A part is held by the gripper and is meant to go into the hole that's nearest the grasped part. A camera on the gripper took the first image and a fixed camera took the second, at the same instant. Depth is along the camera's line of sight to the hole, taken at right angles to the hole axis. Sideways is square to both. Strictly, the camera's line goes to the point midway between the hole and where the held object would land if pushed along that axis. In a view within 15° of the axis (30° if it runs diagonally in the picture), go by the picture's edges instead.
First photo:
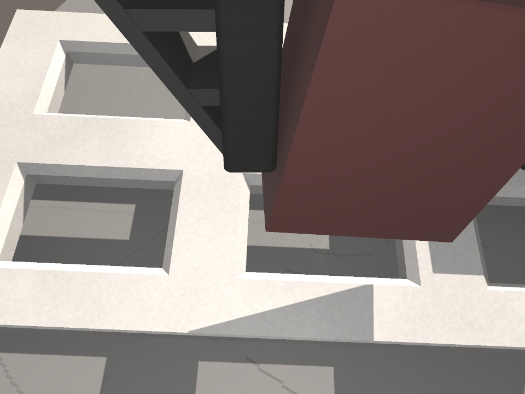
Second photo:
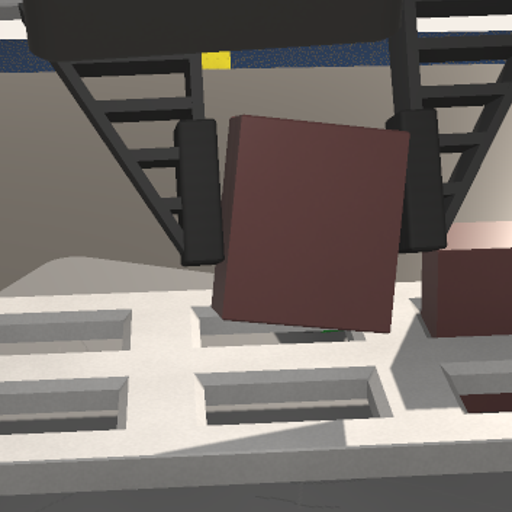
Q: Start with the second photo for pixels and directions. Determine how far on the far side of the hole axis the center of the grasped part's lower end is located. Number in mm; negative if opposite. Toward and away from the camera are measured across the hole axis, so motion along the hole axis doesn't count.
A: 0.3
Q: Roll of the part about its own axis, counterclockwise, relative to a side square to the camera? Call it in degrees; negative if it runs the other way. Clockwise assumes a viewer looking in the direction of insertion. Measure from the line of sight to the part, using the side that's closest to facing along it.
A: 10
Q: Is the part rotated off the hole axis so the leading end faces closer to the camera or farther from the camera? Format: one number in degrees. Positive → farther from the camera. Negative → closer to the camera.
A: -16
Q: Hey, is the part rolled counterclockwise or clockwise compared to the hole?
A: Counterclockwise
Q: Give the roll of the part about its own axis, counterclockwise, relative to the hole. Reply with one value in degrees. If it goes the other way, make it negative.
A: 4
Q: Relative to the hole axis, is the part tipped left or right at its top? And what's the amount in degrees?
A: 6° right
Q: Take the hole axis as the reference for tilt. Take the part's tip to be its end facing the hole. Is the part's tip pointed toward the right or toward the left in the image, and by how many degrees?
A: Toward the left, 6°
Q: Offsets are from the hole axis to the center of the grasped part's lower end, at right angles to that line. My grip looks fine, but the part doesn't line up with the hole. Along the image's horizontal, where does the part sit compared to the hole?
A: To the right of it.
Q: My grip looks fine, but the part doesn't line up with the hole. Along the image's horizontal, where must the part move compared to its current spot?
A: To the left of it.
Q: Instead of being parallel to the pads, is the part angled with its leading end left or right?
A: Left
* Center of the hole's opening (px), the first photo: (326, 226)
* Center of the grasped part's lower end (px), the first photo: (350, 194)
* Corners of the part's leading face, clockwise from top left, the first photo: (259, 150), (417, 164), (450, 243), (265, 233)
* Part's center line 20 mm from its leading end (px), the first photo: (394, 107)
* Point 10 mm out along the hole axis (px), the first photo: (335, 207)
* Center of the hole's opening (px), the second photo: (290, 394)
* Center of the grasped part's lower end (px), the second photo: (298, 321)
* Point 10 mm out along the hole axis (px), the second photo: (289, 348)
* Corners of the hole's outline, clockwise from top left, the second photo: (203, 376), (367, 370), (382, 413), (206, 421)
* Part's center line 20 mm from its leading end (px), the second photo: (308, 221)
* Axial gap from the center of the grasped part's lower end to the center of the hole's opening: 15.8 mm
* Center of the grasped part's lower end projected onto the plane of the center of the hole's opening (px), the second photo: (298, 393)
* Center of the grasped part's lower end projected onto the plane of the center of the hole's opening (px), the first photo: (334, 226)
